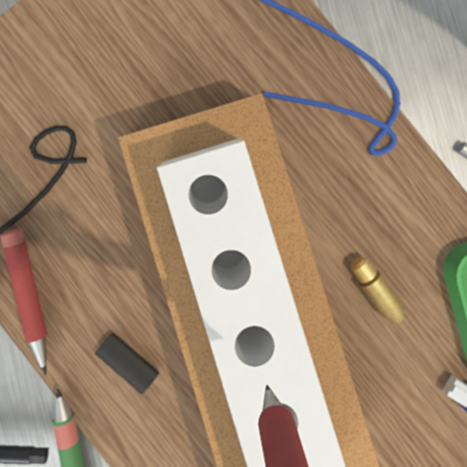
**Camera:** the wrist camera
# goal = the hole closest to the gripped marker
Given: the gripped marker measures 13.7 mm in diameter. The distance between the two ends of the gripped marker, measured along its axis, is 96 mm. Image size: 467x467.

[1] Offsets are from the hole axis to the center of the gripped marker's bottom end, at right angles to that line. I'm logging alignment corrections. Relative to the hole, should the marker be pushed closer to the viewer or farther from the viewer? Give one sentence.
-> It should be pushed closer to the viewer.
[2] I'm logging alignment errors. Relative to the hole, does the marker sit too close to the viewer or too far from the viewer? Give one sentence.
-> It sits too far from the viewer.
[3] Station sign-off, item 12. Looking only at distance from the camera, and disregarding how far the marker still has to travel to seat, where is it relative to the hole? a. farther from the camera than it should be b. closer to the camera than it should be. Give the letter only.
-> a
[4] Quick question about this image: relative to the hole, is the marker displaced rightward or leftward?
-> It's displaced rightward.
